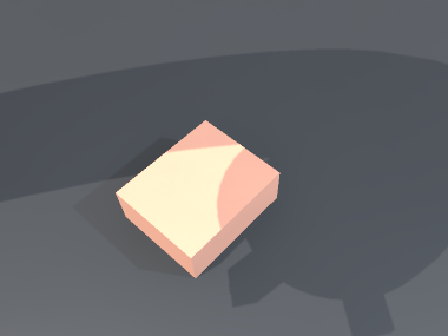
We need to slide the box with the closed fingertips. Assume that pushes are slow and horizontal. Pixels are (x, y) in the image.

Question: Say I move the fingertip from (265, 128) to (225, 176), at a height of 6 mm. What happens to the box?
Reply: It slides along with almost no turn.
